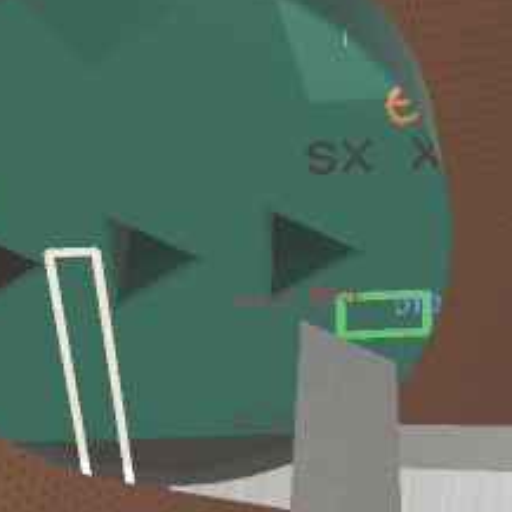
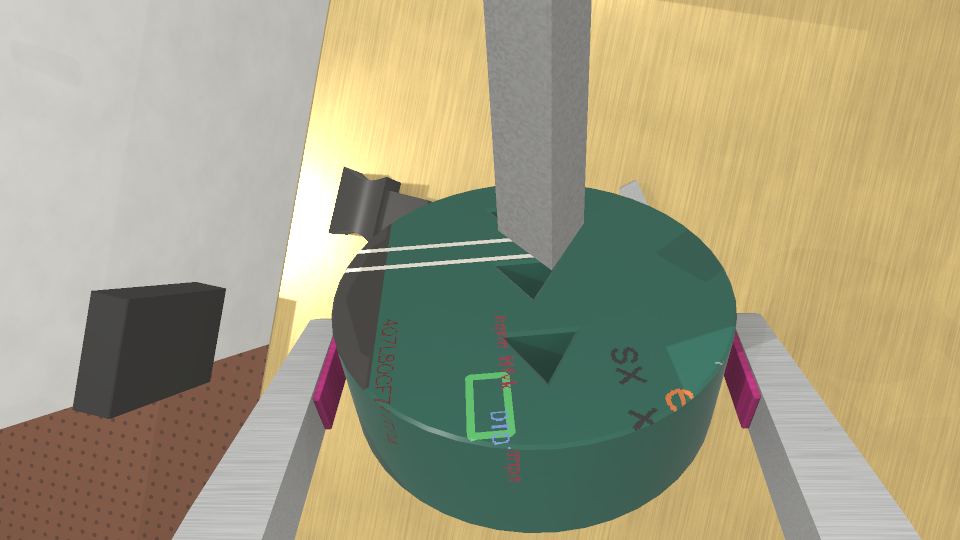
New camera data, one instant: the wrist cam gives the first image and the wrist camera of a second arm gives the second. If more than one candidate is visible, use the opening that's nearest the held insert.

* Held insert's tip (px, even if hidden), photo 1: [334, 360]
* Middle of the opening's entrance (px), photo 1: [297, 254]
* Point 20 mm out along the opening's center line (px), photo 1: [298, 336]
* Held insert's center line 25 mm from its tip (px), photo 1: [331, 493]
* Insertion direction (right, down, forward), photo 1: [0.04, -0.65, 0.76]
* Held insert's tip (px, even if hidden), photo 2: [544, 244]
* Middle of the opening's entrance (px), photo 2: [542, 347]
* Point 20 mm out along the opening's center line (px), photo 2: [541, 257]
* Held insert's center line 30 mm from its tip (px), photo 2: [542, 25]
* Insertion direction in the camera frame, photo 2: [0.06, 0.79, 0.62]
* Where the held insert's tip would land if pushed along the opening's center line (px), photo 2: [544, 365]
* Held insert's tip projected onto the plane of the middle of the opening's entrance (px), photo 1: [329, 253]
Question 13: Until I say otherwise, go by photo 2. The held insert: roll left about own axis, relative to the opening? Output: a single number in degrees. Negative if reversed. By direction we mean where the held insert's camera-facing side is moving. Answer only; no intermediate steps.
0
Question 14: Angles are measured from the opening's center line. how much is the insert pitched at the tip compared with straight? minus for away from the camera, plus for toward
+2°
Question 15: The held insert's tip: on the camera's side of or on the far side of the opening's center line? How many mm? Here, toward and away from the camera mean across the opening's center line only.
Camera's side, 4.3 mm
